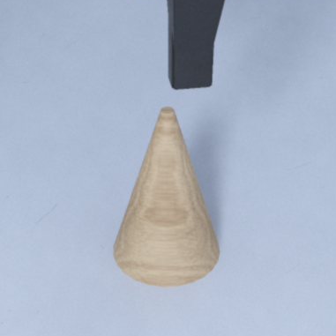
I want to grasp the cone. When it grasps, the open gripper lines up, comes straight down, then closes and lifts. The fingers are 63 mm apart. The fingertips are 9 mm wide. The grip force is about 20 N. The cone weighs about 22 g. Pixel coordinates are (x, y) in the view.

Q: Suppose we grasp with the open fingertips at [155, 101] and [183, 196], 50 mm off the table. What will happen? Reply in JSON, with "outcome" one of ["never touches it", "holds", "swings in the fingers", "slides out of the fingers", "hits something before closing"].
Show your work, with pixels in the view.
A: Way in: clear.
The fingers overlap it by 15 mm from their tips.
Width at the pads: 13 mm
Once gripped, the pads press on it about 15° from head-on.
Weight: about 22 g
Center of mass: [166, 214], 1 mm horizontally from the middle of where it's gripped
The pads can hold that.
Answer: {"outcome": "holds"}
